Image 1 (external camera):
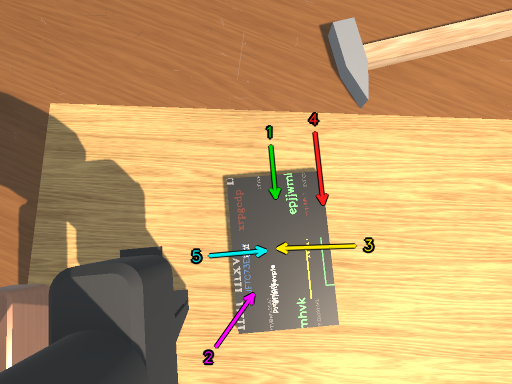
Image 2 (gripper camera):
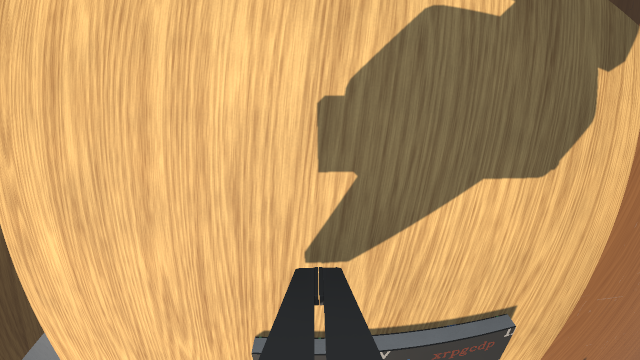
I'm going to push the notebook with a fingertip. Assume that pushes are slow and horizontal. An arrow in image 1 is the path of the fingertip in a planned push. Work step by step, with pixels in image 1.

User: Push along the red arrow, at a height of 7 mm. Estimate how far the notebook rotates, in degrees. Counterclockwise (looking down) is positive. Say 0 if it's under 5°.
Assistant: Center of mass: (280, 249)
Path: (315, 133) to (323, 203)
Looking along the push, its line passes 42 mm left of the center of mass.
Pushing on the left turns it clockwise.
Answer: -14
